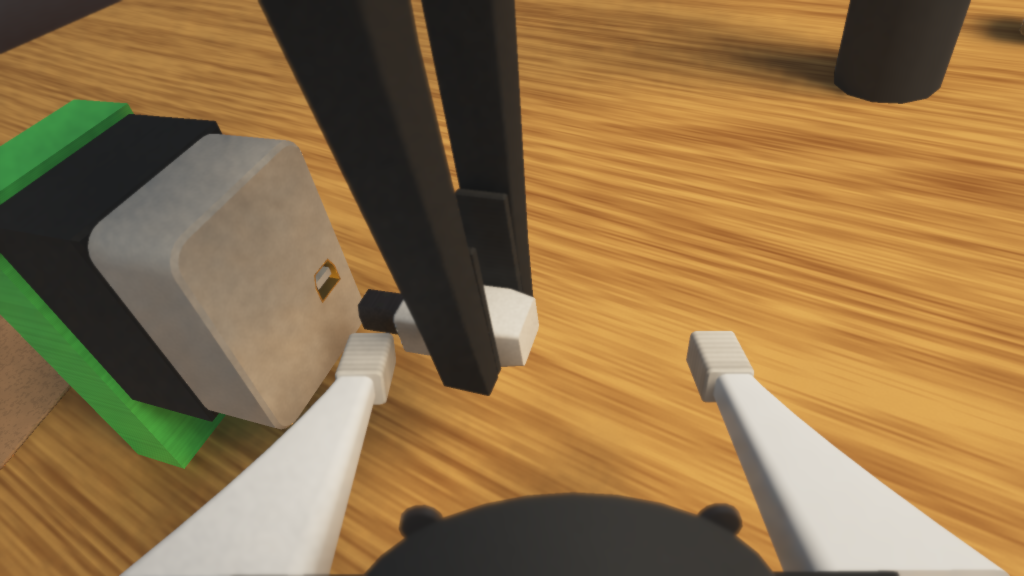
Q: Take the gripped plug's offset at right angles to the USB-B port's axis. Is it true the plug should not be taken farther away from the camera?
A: No

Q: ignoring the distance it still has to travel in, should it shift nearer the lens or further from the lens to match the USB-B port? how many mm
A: further from the lens, 4.8 mm

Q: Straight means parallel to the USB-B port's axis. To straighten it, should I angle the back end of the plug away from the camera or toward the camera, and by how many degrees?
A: Toward the camera, 2 degrees

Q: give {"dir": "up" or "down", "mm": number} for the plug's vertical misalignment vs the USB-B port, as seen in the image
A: {"dir": "down", "mm": 5.2}

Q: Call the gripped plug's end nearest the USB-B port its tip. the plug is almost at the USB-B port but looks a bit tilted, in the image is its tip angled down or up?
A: its tip is angled down.
